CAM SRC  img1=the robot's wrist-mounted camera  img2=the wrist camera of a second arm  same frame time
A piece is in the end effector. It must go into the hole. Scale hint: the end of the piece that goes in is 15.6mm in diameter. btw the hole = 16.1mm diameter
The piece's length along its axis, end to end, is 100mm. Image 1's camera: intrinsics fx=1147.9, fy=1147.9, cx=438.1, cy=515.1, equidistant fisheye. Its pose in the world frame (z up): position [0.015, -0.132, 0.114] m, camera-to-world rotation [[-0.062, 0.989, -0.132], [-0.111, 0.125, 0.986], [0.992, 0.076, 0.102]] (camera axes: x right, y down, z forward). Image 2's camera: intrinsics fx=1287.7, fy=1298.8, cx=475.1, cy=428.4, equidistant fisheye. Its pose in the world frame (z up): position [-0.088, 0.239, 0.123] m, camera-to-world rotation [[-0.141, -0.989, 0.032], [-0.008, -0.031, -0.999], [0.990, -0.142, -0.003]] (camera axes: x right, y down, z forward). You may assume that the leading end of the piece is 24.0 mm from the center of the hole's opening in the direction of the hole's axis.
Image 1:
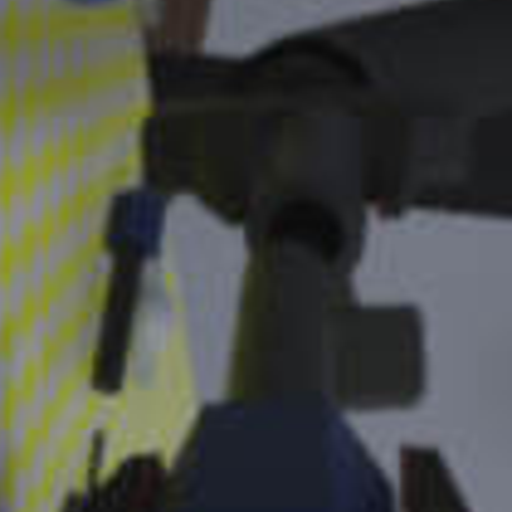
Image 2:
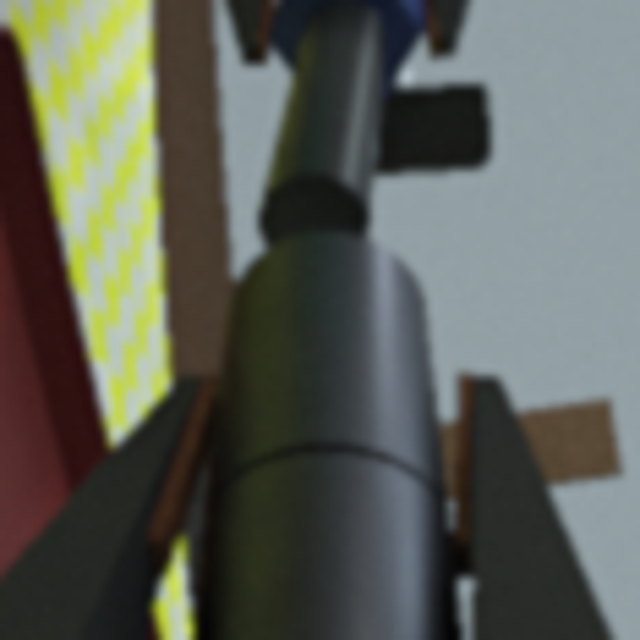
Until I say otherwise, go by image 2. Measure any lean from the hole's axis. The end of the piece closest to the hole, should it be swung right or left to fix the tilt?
It should be swung right.
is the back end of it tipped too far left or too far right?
right
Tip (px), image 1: (285, 280)
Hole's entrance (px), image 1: (305, 236)
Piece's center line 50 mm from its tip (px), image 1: (278, 402)
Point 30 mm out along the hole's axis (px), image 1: (293, 288)
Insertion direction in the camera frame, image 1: [-0.04, -0.53, 0.85]
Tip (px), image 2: (313, 224)
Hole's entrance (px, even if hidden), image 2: (327, 321)
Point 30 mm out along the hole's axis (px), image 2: (328, 207)
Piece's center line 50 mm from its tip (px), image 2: (336, 85)
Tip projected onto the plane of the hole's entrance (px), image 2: (310, 317)
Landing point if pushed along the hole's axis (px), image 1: (295, 239)
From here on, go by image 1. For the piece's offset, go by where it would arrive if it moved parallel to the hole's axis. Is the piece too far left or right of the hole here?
left
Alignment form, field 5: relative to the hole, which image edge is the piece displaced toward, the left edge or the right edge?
Left edge
